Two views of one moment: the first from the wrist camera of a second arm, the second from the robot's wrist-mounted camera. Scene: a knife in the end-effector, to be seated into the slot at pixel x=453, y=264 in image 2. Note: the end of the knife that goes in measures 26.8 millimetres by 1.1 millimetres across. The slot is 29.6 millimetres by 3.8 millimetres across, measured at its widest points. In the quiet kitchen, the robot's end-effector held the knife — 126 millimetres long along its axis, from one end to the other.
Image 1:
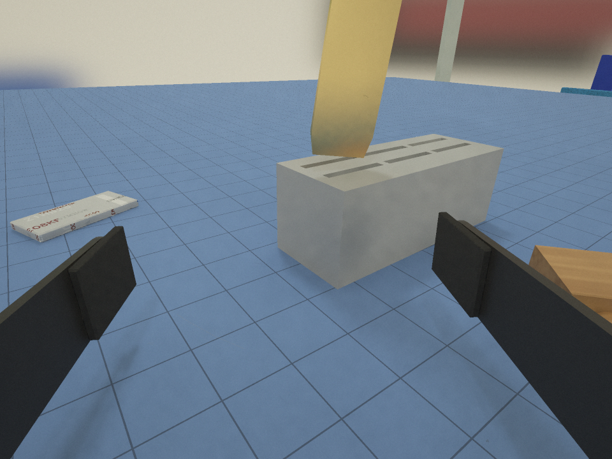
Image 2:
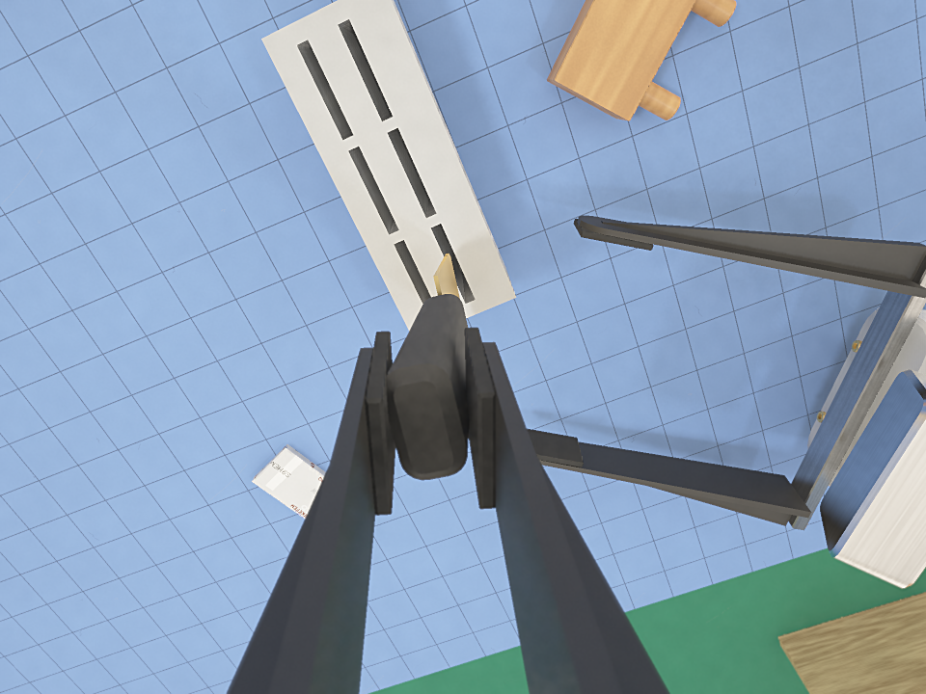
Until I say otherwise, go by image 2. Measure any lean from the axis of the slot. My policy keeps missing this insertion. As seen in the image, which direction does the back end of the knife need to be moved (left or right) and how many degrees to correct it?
Right, 3 degrees

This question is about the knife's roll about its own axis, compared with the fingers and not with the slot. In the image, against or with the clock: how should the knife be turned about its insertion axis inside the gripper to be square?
with the clock

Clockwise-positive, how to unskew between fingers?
+11°

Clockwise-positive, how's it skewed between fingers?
-11°

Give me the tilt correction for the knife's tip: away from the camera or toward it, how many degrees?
Toward the camera, 9°

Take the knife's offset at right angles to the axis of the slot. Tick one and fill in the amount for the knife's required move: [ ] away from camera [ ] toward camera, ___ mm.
Toward camera, 7.2 mm

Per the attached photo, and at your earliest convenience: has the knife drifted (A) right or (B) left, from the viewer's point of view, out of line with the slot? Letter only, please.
A

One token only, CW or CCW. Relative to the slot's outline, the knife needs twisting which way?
CCW

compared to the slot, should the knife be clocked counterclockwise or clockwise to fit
counterclockwise
